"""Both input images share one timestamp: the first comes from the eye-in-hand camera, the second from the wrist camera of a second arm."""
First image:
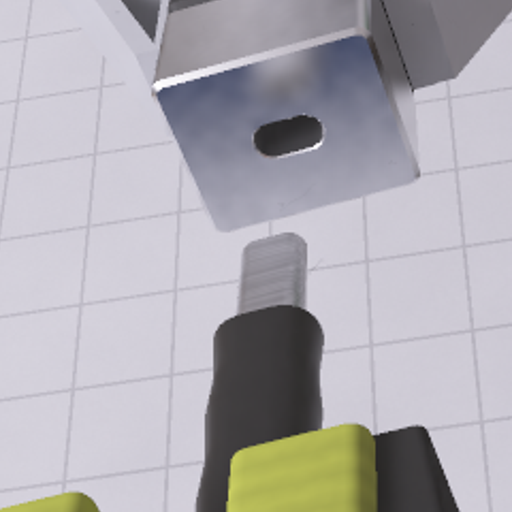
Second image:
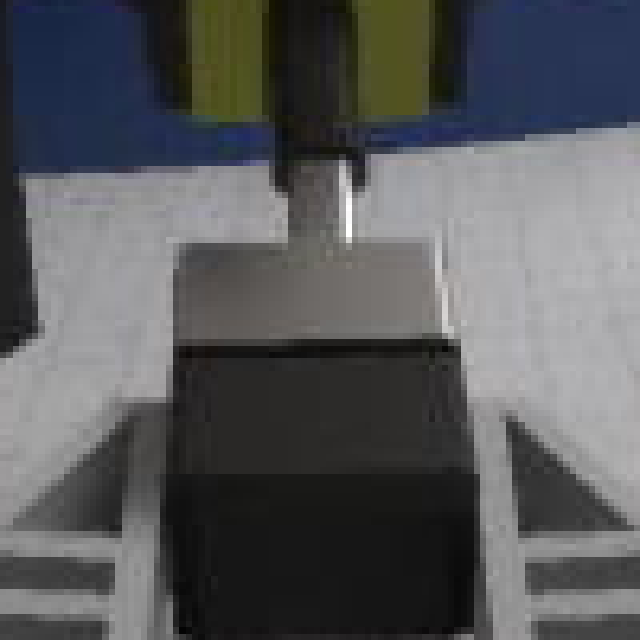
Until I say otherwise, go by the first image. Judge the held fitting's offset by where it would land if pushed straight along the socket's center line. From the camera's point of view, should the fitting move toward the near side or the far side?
Toward the near side.
